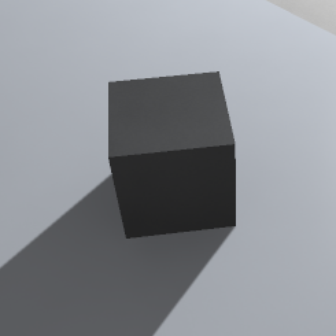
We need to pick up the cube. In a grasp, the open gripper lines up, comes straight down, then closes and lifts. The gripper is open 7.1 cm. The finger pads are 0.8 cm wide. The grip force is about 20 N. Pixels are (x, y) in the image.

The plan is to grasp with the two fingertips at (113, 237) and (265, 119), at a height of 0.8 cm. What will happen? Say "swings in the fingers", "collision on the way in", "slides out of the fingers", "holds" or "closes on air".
holds
